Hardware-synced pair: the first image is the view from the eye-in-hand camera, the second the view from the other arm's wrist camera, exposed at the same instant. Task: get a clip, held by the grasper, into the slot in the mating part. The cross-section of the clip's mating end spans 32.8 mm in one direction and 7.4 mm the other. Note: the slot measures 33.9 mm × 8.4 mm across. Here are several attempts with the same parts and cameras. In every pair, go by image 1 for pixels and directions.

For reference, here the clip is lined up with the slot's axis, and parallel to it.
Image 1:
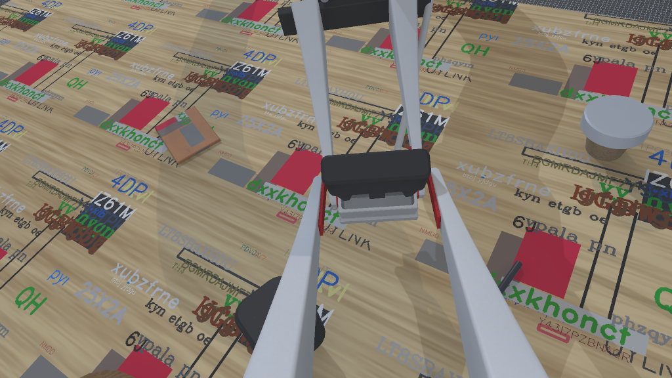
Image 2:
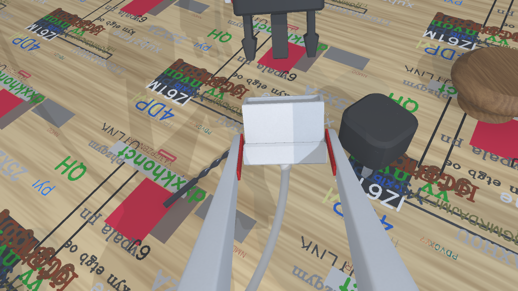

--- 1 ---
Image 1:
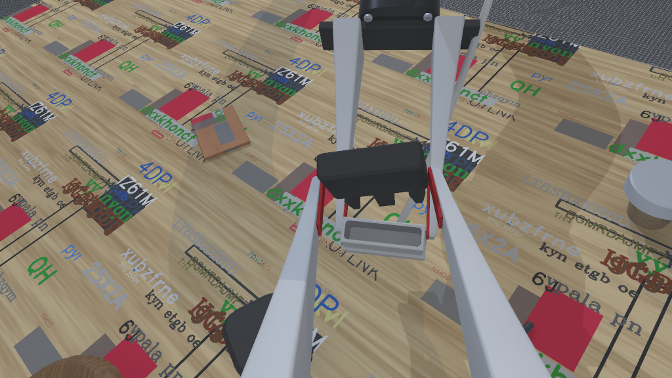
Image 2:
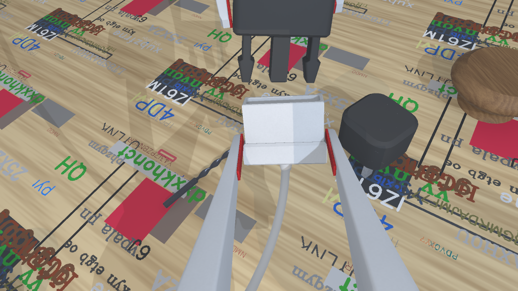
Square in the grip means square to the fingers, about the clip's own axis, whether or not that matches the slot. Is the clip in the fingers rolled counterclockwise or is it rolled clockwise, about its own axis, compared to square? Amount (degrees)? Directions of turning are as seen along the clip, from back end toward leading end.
clockwise, 1°
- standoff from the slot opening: 13 mm

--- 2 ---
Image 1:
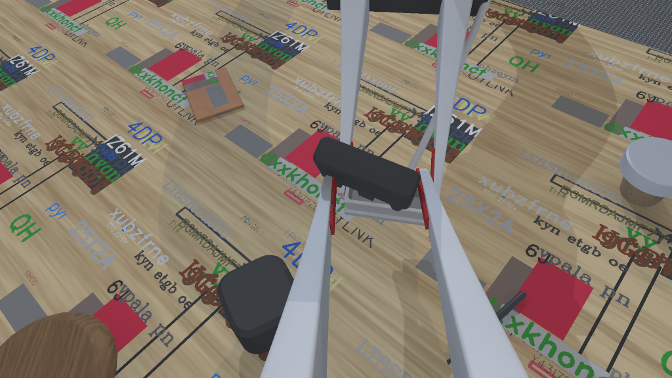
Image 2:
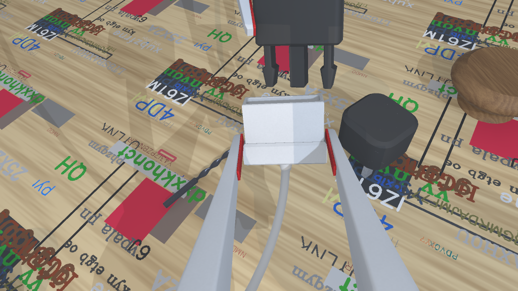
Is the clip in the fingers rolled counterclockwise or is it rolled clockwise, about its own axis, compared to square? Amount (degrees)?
clockwise, 26°
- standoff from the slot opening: 6 mm

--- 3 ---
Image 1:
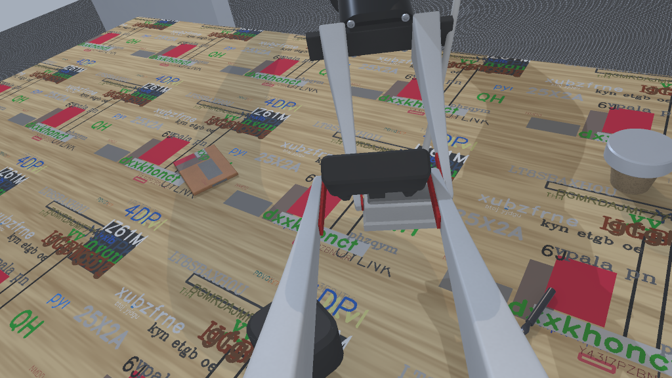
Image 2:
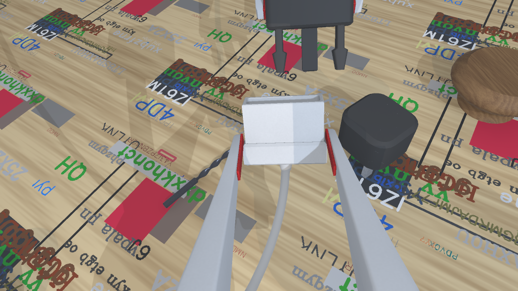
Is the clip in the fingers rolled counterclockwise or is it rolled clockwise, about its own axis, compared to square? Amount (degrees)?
0°
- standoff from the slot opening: 12 mm
